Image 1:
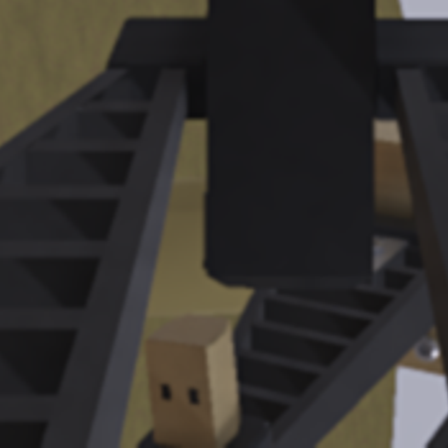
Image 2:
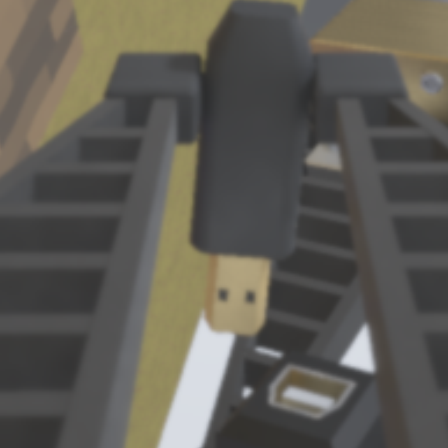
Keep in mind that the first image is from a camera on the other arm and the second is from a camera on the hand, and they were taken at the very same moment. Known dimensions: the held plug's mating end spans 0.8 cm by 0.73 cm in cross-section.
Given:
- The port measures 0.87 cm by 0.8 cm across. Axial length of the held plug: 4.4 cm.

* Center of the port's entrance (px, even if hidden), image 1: (287, 259)
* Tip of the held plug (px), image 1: (191, 328)
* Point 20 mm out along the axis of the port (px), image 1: (286, 436)
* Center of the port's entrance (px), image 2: (308, 392)
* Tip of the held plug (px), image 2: (233, 318)
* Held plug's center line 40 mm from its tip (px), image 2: (261, 35)
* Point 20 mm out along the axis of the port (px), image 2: (309, 250)
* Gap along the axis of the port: 8.2 mm
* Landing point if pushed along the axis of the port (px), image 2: (233, 374)
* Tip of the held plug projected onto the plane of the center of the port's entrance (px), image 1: (192, 256)
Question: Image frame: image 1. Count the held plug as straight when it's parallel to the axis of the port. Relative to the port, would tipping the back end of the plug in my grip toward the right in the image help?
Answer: No
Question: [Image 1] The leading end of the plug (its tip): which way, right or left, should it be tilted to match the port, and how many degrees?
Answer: Right, 6°
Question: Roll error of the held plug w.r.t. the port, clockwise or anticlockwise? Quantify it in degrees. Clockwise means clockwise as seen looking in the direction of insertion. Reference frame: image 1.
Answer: Anticlockwise, 27°
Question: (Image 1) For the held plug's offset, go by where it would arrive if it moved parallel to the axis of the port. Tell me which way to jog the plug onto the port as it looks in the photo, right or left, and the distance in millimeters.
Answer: Right, 10.6 millimeters
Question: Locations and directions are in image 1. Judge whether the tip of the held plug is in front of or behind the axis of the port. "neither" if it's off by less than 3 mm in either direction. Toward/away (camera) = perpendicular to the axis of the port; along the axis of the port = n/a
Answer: neither
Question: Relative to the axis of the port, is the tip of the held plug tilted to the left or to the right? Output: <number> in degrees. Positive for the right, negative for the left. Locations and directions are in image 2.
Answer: -5
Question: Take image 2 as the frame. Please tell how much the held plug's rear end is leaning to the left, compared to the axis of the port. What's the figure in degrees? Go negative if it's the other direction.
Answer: -5
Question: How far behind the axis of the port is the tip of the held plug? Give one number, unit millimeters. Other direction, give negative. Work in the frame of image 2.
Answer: 3.9
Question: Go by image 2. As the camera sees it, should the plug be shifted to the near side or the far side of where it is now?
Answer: the near side
